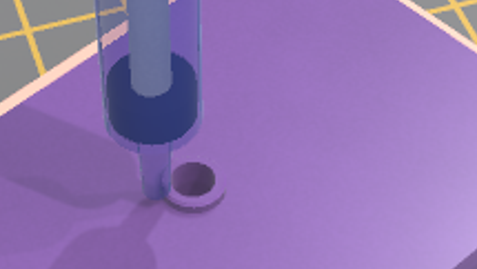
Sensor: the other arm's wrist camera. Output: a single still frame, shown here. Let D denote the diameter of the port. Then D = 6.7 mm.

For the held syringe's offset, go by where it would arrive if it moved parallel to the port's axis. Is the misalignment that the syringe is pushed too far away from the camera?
No
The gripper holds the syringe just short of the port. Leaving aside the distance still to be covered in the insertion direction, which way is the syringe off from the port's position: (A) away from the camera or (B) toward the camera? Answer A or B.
B
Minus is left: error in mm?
-5.4 mm
